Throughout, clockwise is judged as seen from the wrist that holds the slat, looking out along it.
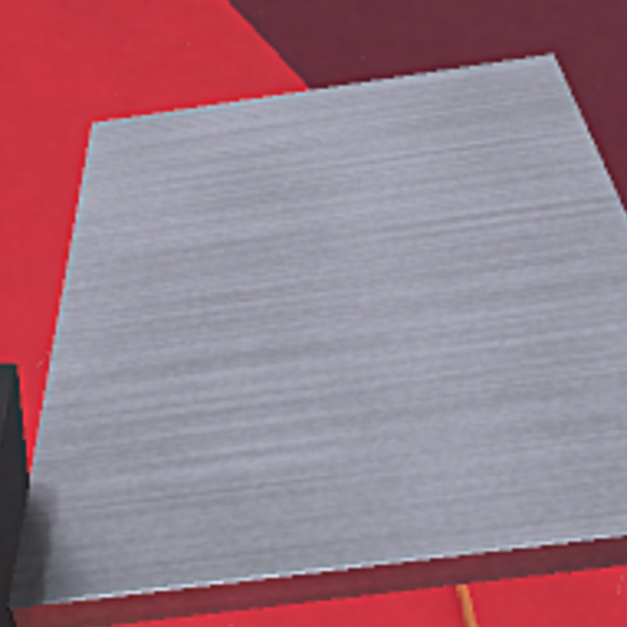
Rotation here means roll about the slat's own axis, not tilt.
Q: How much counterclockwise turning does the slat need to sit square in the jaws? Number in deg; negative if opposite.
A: -9
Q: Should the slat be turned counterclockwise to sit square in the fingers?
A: no
